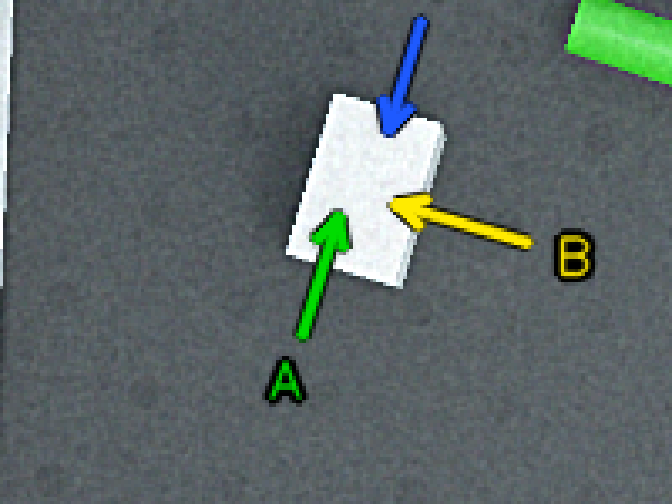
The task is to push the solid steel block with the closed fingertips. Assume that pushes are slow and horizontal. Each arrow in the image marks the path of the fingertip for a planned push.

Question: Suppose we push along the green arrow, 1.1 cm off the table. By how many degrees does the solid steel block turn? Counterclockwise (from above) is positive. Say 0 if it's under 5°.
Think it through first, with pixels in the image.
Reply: The push goes from (302, 335) to (338, 217).
In the image, it goes mostly up.
The center of mass is at (368, 193). Projected to the push's height, it's at (371, 196).
The push's line passes left of the center of mass.
Pushing up, left of the center of mass, turns it clockwise.
Answer: -11
